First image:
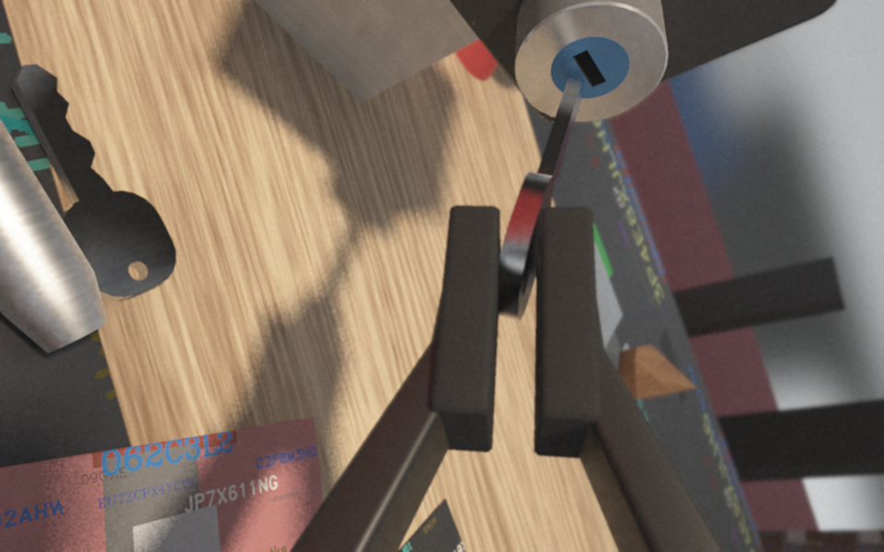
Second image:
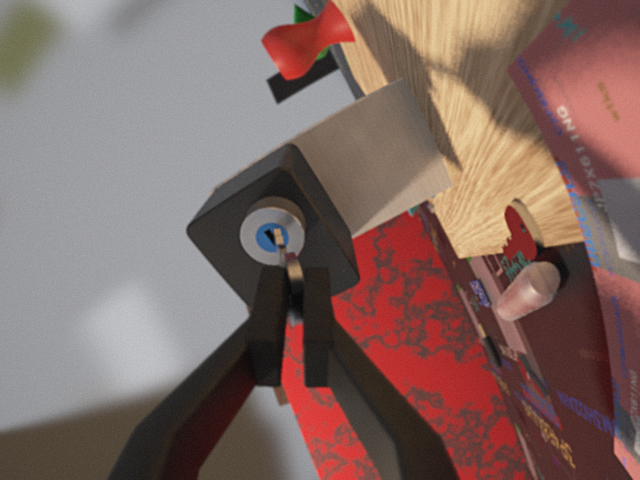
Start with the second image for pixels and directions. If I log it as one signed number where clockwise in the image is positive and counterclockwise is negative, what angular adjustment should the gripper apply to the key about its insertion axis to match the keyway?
-31°

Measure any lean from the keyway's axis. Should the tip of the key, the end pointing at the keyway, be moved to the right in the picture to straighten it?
Yes

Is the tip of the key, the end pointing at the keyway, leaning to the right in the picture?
No

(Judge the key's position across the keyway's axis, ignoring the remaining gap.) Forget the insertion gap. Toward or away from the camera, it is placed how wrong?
Too much toward the camera

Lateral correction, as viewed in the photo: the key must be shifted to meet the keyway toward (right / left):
Left

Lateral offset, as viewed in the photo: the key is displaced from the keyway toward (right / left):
Right
